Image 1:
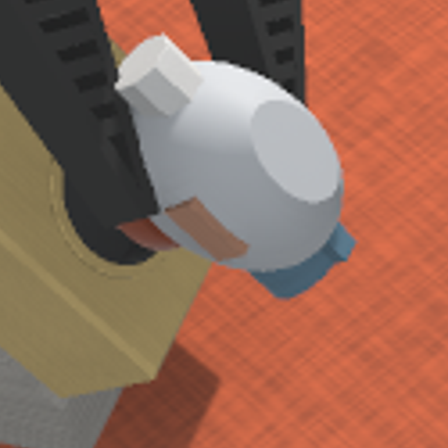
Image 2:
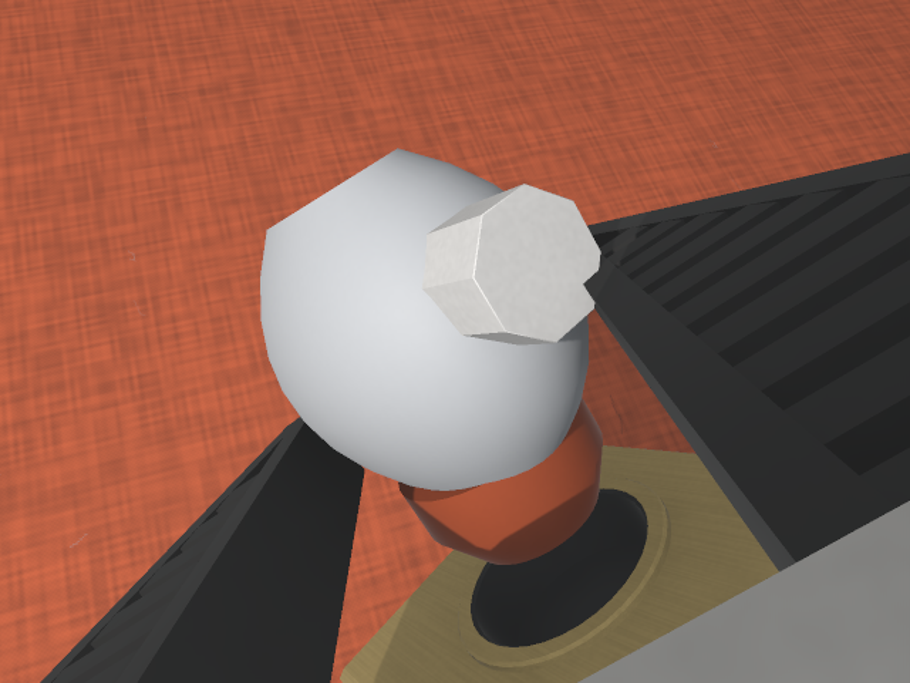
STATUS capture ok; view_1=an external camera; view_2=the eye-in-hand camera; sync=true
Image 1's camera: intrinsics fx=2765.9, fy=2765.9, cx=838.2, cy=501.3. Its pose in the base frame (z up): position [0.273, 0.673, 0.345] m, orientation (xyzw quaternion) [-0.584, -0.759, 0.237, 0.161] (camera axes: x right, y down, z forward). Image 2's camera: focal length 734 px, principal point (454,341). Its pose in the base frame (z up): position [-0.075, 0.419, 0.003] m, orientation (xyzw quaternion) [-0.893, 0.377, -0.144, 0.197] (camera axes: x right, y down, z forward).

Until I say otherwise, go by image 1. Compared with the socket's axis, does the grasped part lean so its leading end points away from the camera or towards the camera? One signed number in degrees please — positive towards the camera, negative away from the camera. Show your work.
Leading end at (136,191)
50 mm back along its center line: (291,152)
If it were straight, that would be at (304,147)
The difference has a component of 12.4 px towards the camera
At about 3.61 px/mm, that's 12.4 / 3.61 = 3.4 mm
Its rear end leans asin(3.4 / 50) = 4° that way, so its leading end points away from the camera
So: -4
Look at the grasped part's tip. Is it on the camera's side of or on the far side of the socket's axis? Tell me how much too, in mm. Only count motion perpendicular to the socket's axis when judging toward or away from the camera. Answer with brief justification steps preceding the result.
Image 1: leading end at (136,191), socket at (118,197)
Image 2: leading end at (536,514), socket at (555,561)
Let g be the gap along the axis, d the offset away from image 1's camera, and s the offset downward in image 1
s ≈ -0.4 mm
In image 1 it looks 3.9 mm out along the axis: 0.67 g + 0.75 d = 3.9
In image 2 it looks 1.8 mm across the axis (right is positive): -0.95 d + 0.3 s = 1.8
Solving: g = 8.1 mm, d = -2.0 mm
So: Camera's side, 2.0 mm
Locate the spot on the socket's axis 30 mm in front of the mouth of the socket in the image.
(215,172)
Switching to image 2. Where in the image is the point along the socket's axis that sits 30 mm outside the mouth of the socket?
(433,398)
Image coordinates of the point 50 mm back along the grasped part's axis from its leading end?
(335,198)
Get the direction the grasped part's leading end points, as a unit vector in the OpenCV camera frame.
[0.51, 0.82, 0.26]
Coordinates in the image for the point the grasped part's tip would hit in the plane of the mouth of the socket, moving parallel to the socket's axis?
(567,556)
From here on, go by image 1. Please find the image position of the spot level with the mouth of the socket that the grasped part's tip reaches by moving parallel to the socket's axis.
(110,197)
